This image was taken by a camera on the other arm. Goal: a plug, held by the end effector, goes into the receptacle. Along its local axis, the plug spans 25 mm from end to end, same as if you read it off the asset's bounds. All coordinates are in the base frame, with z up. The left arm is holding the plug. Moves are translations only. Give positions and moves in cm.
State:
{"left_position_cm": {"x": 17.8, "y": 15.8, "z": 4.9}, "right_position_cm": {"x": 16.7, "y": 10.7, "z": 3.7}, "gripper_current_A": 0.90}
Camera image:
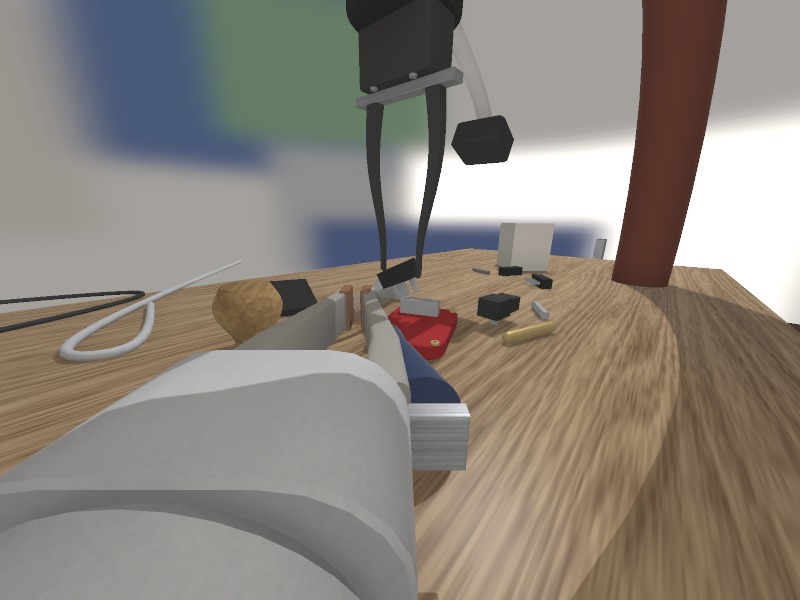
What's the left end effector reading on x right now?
17.8
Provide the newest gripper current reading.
0.90 A
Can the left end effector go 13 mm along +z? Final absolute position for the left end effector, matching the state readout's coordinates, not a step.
{"x": 17.8, "y": 15.8, "z": 6.2}
